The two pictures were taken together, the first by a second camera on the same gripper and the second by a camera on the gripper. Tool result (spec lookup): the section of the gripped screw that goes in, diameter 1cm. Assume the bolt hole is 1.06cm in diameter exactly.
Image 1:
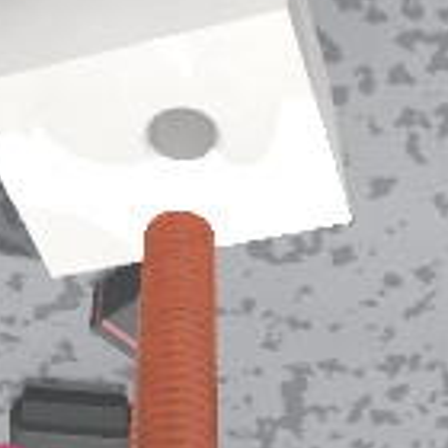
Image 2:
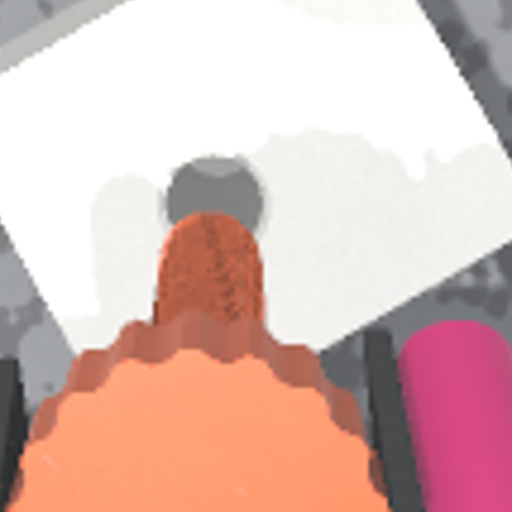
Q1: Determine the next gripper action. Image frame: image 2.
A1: It's lined up and straight, so guide it straight in.
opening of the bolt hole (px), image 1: (182, 138)
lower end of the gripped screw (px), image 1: (179, 234)
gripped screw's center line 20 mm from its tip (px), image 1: (176, 352)
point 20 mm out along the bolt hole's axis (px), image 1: (179, 233)
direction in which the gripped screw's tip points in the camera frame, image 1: [0.06, -0.53, 0.85]
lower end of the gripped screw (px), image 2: (211, 262)
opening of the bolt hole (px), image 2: (214, 205)
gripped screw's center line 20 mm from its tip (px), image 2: (208, 337)
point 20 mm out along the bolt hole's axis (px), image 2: (211, 261)
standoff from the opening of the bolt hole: 20 mm
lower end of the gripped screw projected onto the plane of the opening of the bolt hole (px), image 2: (214, 205)
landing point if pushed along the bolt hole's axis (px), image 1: (182, 138)
